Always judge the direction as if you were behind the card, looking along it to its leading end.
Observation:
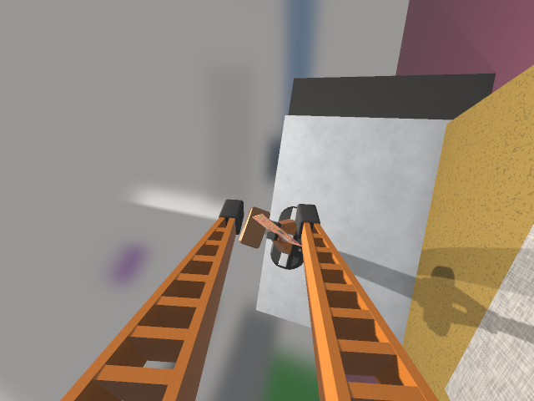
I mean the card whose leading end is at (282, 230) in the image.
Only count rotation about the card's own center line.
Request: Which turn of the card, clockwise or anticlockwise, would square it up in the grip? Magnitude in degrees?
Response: Clockwise, 22.9°
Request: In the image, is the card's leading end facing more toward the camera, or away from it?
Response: Toward
